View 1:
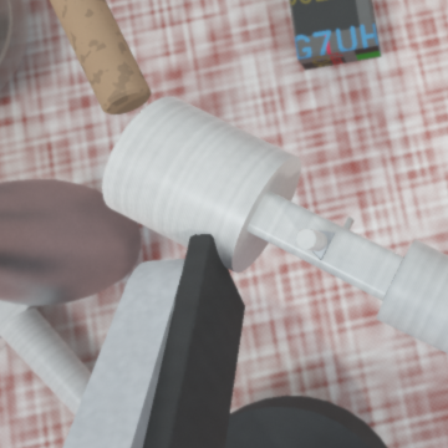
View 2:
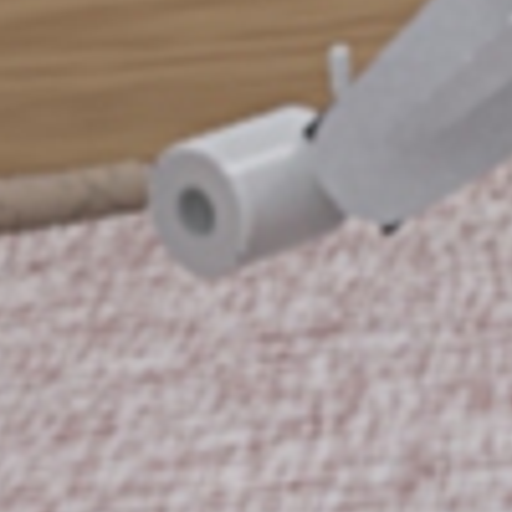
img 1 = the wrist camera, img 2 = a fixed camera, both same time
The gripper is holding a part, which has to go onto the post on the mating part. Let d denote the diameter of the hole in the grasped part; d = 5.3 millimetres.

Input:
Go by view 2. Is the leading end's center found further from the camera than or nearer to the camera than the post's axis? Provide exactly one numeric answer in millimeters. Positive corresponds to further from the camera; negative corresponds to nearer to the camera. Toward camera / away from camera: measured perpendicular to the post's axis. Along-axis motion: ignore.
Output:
-1.0
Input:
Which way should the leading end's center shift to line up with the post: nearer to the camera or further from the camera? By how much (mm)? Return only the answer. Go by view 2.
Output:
Further, 1.0 mm
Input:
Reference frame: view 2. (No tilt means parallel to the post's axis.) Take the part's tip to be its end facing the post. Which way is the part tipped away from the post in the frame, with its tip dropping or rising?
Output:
dropping
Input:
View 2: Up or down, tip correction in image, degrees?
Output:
Up 7°
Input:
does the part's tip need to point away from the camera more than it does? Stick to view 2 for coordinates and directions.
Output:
yes
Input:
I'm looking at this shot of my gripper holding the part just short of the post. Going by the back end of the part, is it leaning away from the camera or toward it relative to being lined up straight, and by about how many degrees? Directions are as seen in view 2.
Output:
Away from the camera, 34°
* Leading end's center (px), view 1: (144, 151)
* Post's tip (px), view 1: (128, 103)
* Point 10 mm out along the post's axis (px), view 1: (169, 187)
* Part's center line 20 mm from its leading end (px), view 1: (309, 234)
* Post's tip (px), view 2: (144, 186)
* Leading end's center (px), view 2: (195, 212)
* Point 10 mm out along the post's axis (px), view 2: (246, 168)
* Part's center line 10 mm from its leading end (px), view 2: (268, 186)
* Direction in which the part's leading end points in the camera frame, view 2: [-0.62, 0.16, -0.77]
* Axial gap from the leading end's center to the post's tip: 4.3 mm
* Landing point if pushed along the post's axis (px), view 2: (151, 220)
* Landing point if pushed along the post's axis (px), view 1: (127, 117)
